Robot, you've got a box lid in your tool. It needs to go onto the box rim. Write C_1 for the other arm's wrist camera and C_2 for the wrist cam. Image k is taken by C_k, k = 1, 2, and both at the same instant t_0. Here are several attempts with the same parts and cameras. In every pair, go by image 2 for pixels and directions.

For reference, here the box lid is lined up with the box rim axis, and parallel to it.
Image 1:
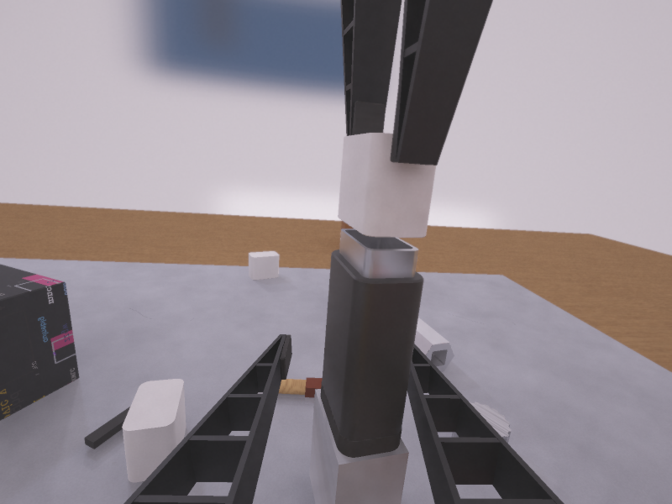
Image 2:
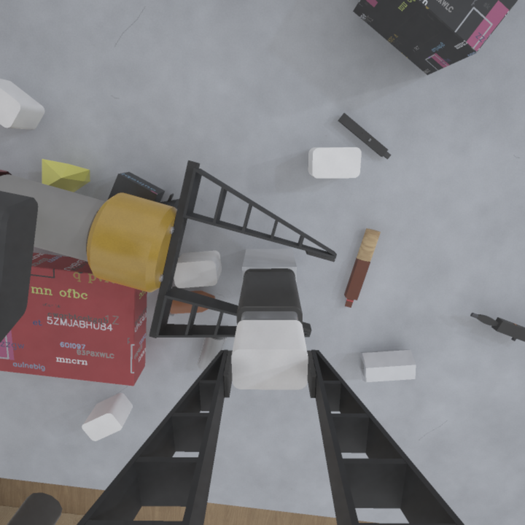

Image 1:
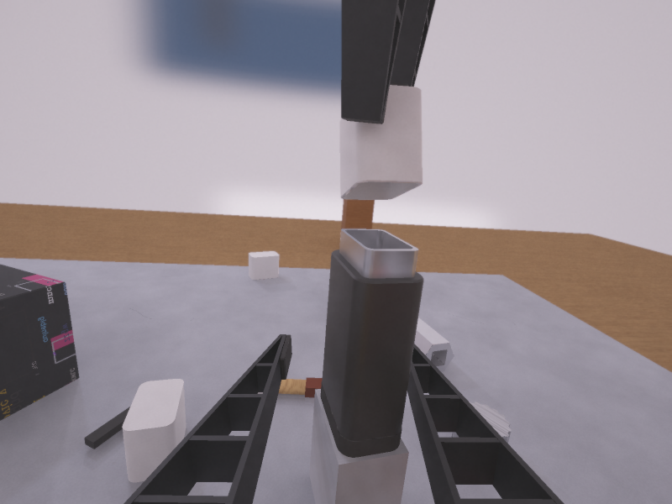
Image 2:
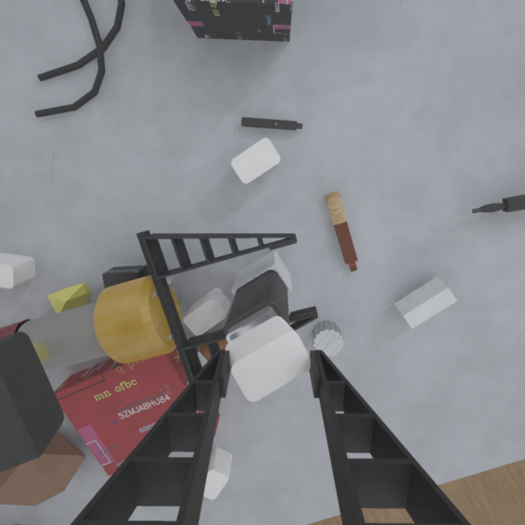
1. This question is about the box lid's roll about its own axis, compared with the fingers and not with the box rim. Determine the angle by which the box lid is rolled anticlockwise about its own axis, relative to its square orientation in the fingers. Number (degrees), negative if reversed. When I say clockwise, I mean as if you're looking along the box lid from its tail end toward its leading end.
27

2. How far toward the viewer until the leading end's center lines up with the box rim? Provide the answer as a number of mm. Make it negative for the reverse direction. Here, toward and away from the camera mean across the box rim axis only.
-3

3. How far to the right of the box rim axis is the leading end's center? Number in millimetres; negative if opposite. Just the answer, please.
4

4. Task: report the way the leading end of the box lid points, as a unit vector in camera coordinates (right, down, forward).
[-0.19, -0.10, 0.98]

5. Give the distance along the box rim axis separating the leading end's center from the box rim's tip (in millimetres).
15 mm

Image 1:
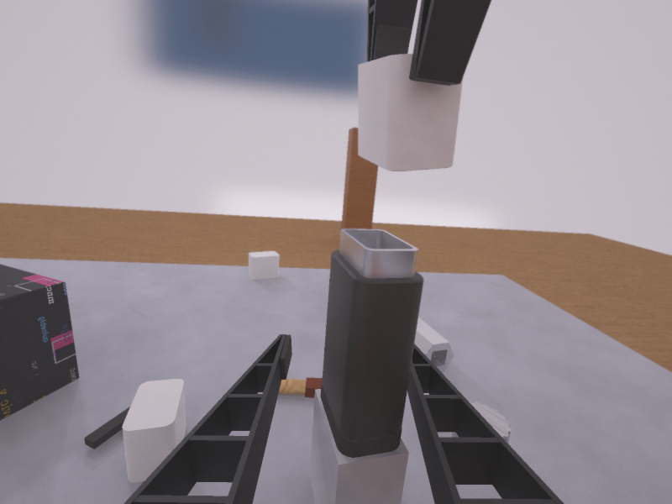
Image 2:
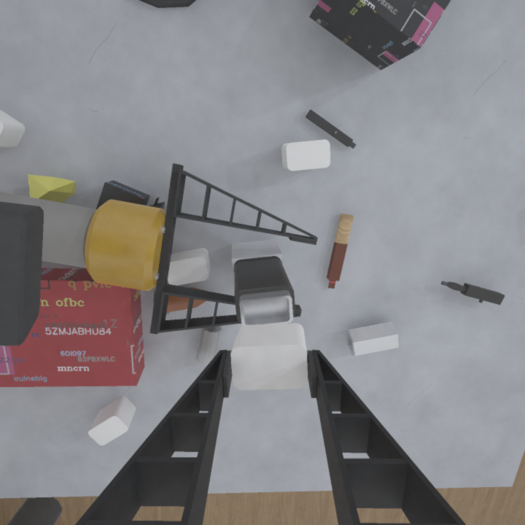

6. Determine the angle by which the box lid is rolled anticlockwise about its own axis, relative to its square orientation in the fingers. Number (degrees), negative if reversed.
3

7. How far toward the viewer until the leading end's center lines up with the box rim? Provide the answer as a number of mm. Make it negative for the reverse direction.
5

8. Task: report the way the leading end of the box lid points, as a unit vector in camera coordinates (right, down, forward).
[0.07, -0.17, 0.98]

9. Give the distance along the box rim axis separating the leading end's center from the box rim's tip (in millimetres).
26 mm

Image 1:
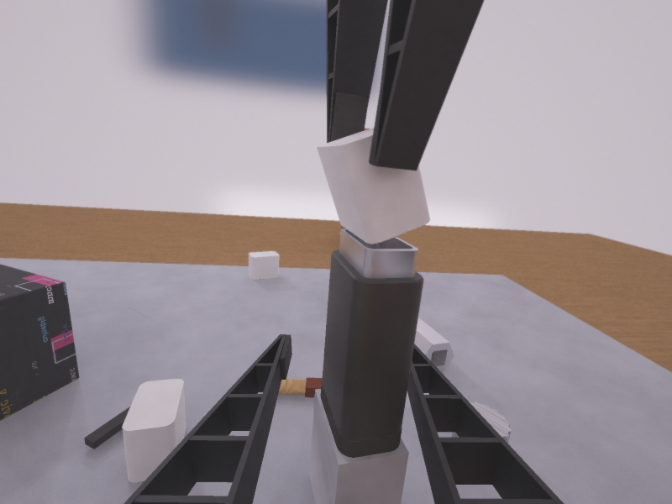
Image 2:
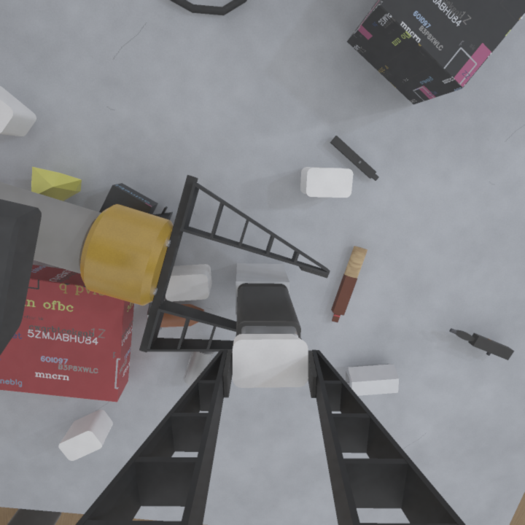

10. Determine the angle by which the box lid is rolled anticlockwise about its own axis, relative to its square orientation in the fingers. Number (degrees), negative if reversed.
0

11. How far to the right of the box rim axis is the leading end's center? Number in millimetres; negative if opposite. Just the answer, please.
-2

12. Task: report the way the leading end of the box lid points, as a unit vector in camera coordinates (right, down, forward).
[-0.06, 0.11, 0.99]

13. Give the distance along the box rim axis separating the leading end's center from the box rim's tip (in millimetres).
6 mm

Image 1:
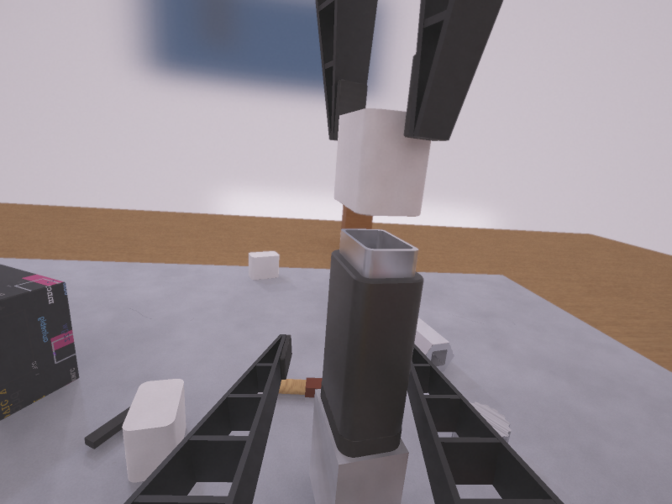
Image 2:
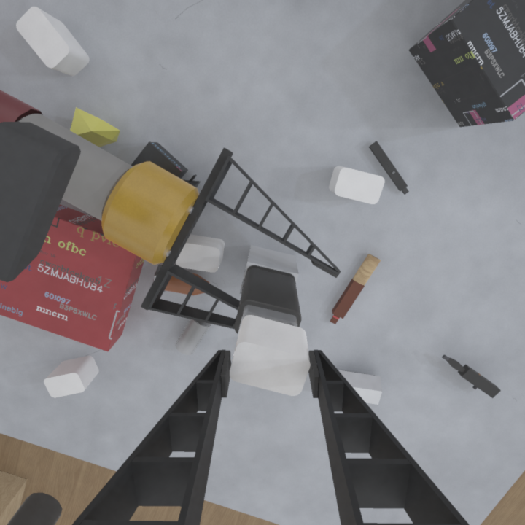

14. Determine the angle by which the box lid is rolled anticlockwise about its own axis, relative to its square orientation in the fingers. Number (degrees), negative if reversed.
-15

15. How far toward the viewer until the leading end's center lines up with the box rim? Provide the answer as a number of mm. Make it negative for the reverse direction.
-1

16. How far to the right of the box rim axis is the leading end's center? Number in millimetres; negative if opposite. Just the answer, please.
2

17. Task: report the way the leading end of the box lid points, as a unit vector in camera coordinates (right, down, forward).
[0.05, -0.28, 0.96]

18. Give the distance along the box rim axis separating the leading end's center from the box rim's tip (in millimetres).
11 mm

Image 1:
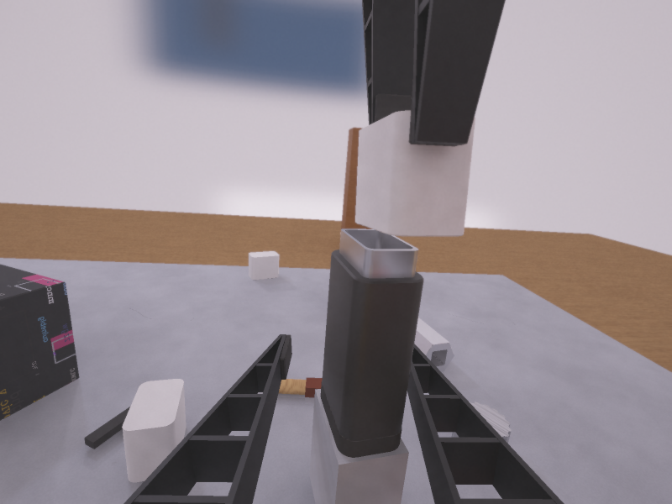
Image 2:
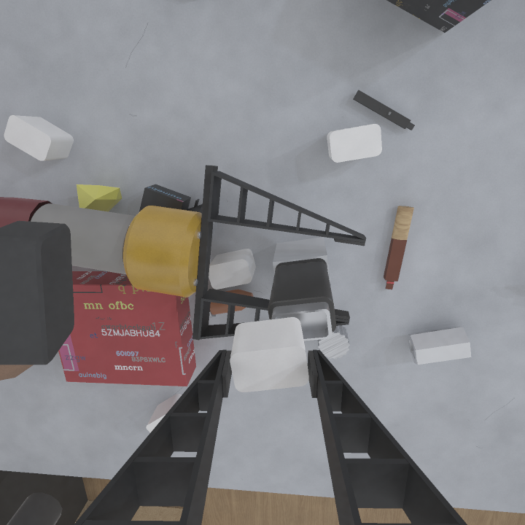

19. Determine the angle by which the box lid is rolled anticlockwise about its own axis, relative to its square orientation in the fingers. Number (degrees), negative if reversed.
7

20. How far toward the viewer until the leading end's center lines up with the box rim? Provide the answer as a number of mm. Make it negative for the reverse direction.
4

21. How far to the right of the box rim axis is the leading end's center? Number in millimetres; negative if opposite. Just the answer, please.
-16

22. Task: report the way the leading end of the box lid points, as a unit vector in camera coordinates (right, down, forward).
[0.02, -0.31, 0.95]

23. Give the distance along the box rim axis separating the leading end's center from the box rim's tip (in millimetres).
7 mm
